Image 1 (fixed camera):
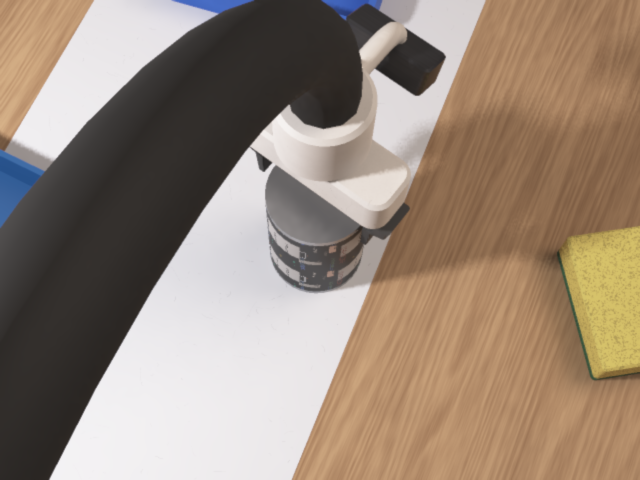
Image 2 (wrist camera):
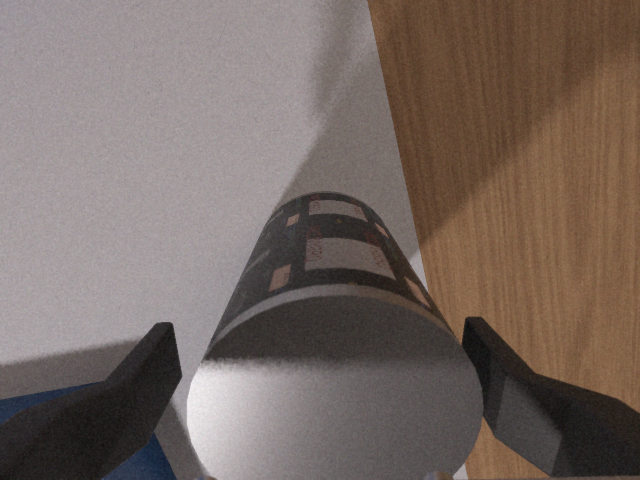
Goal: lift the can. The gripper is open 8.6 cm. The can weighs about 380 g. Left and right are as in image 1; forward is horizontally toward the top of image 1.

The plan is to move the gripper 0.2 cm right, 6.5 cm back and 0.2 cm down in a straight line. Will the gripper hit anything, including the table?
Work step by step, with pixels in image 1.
Path of the gripper's tip: (319, 196) to (322, 282)
Height above the table: 8.8 cm to 8.7 cm
After 1.6 cm, a finger hits the can at (278, 163).
Answer: Yes.
